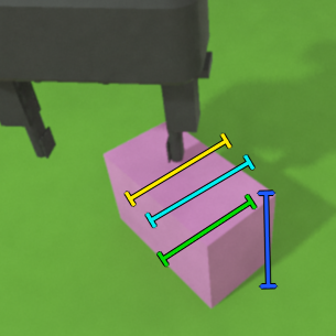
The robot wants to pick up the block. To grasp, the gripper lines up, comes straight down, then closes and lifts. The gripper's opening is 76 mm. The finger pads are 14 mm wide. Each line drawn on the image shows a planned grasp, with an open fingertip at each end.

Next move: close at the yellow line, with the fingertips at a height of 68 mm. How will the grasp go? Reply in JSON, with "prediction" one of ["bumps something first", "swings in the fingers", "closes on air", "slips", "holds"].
{"prediction": "closes on air"}
